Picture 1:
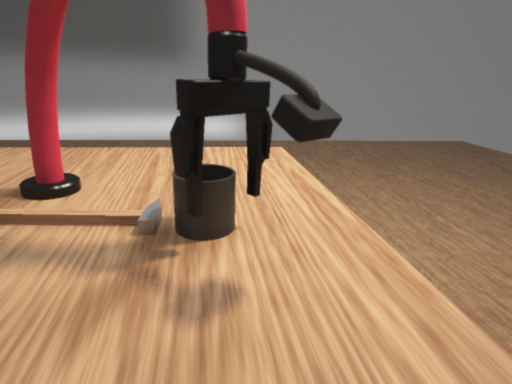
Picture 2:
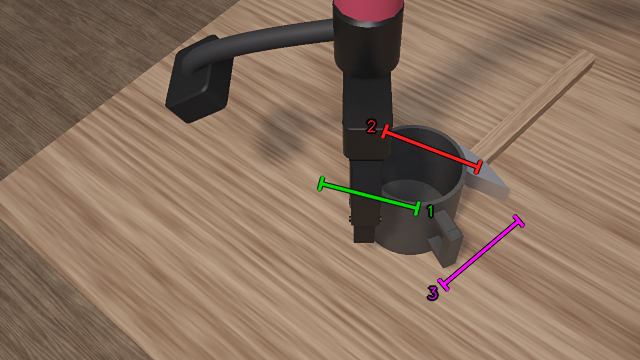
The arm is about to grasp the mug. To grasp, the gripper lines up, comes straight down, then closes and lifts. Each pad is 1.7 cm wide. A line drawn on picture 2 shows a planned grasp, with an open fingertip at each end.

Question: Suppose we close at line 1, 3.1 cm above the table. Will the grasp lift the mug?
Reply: Yes.
